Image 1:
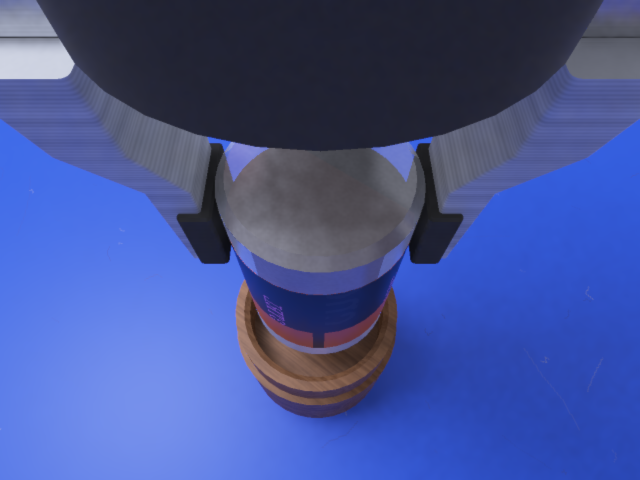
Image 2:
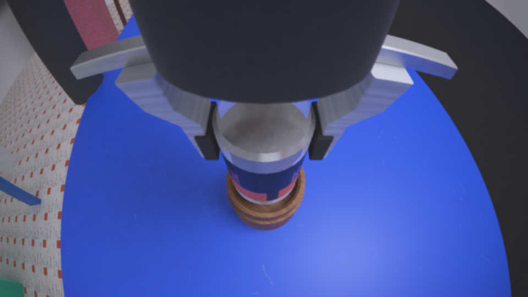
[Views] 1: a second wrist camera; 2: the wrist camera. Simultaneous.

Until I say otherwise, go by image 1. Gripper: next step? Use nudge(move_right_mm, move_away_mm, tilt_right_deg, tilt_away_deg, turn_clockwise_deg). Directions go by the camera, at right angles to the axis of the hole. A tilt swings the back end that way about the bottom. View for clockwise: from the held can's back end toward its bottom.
nudge(-1.0, -1.3, 0, 0, 0)
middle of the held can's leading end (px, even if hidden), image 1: x=319, y=291
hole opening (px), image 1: x=316, y=306
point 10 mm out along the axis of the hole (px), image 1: x=316, y=295
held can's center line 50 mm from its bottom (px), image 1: x=320, y=199
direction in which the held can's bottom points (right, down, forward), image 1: [0.00, 0.49, 0.87]
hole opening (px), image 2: x=265, y=178
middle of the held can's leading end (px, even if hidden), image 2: x=264, y=174
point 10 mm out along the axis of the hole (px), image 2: x=265, y=172
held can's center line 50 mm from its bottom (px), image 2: x=263, y=126
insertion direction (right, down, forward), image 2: [0.00, 0.49, 0.87]
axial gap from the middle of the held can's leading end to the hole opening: 9.8 mm
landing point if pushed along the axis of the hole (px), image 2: x=264, y=179
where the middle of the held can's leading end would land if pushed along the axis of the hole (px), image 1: x=319, y=302
